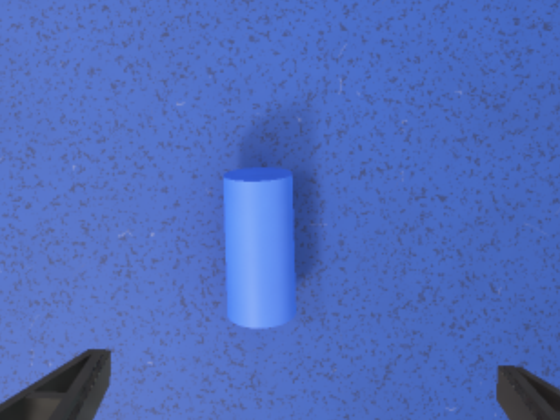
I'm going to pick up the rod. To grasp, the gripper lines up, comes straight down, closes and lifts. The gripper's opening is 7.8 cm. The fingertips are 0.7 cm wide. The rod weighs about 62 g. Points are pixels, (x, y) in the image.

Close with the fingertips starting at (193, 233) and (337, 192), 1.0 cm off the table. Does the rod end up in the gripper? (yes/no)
yes
